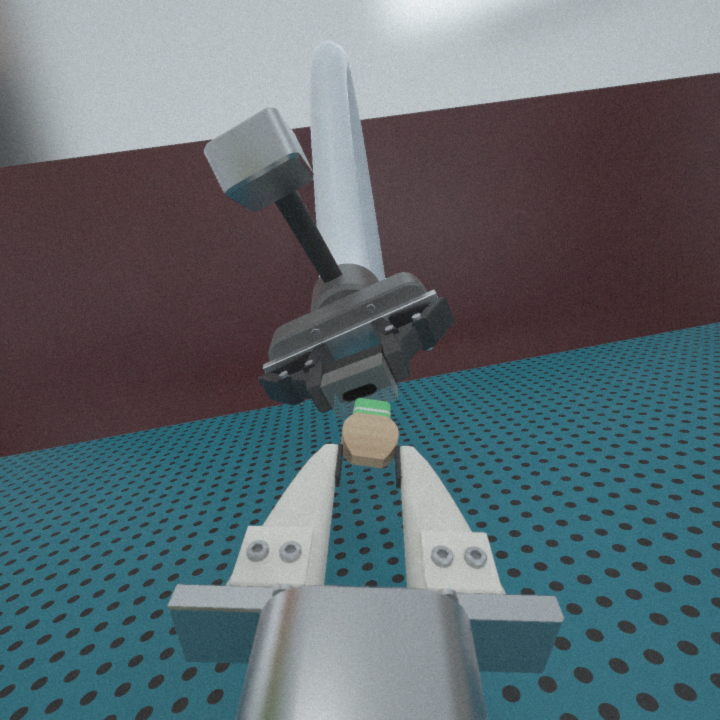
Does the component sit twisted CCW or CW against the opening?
It sits twisted 30° CW.

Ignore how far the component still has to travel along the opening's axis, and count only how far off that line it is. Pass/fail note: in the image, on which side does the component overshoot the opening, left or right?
Right

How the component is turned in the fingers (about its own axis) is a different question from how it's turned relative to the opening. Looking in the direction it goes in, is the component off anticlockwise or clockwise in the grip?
clockwise

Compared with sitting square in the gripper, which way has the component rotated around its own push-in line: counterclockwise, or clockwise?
It has rotated clockwise, by 6 degrees.

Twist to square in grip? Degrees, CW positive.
-6°

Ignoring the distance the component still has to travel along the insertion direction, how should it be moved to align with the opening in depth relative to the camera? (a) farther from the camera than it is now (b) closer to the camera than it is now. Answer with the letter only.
a

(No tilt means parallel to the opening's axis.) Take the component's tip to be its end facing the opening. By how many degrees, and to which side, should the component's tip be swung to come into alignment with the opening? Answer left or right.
3 degrees, left
